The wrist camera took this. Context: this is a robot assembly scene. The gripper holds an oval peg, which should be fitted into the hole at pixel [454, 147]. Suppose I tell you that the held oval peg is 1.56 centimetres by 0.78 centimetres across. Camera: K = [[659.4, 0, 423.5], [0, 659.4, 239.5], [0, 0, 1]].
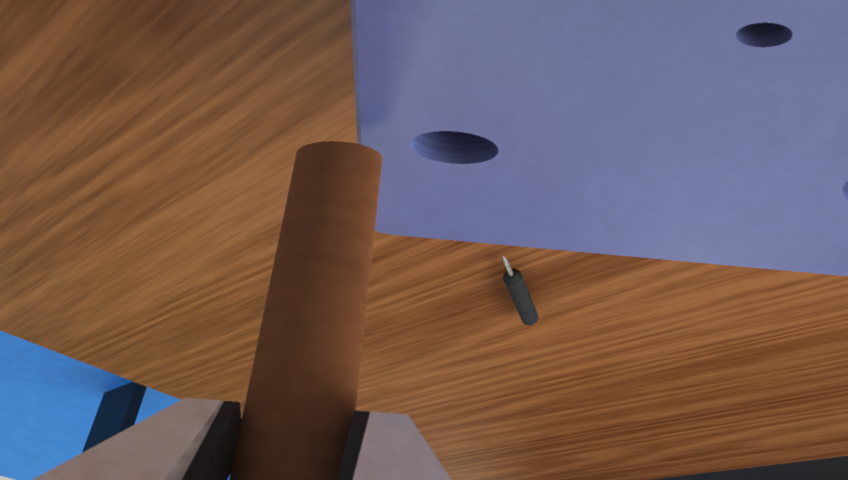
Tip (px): (339, 154)
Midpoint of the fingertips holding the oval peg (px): (298, 426)
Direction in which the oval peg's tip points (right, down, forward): [0.04, -0.82, 0.57]
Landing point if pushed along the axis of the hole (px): (344, 132)
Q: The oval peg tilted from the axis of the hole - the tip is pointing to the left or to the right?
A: Left
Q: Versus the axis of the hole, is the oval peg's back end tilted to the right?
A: Yes
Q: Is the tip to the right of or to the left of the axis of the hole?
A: Left
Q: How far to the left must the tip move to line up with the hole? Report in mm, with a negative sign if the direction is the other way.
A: -21
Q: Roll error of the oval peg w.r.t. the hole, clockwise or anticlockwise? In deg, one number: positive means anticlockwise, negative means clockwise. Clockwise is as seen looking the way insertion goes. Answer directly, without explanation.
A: 2
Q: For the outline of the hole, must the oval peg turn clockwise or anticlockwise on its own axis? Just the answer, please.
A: Clockwise
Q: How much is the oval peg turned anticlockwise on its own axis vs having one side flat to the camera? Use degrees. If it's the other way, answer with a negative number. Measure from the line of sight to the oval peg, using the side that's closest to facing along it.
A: 11
